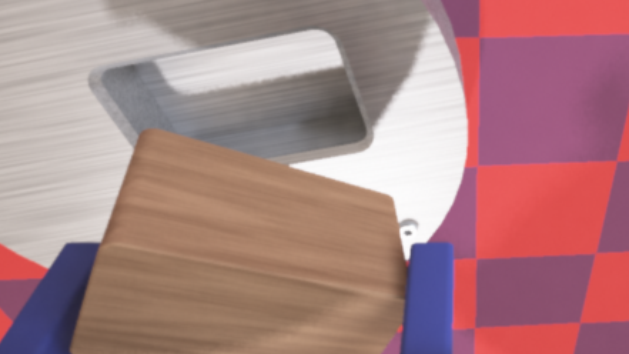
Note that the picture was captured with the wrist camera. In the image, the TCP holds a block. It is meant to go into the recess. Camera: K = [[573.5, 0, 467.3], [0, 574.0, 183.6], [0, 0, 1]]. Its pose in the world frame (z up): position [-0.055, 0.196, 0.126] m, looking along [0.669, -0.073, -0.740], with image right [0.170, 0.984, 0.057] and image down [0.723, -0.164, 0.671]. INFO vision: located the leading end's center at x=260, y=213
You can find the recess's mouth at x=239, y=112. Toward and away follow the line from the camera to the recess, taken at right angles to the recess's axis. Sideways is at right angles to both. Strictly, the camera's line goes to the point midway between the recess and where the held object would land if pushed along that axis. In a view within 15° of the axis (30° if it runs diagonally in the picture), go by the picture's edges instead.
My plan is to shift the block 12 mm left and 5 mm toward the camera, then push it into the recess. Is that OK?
Not yet. Tilt the block's tail end 8° left and 6° away from the camera, pivoting on its leading end. Roll it 41° counterclockwise, as seen from its tail end. Then make that move, and slide it straight in.
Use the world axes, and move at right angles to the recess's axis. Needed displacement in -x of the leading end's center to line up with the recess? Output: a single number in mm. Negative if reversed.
+11
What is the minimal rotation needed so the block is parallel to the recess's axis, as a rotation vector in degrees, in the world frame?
[10, 0, 0]
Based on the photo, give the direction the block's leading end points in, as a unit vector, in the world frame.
[0.00, -0.17, -0.99]
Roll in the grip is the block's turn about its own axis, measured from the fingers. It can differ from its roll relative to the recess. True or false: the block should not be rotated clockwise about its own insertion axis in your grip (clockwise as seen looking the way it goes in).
True
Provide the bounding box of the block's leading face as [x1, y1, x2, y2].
[110, 123, 398, 280]
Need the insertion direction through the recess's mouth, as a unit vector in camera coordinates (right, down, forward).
[-0.06, -0.67, 0.74]
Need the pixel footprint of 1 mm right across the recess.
4.4
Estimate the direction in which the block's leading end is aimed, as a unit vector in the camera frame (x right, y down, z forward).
[-0.22, -0.63, 0.74]
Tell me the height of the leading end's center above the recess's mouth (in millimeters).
26 mm
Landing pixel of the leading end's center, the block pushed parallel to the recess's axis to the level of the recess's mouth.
x=281, y=143
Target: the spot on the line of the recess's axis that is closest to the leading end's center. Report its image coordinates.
x=210, y=182
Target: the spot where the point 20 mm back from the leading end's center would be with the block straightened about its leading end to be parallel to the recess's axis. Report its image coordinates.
x=240, y=284
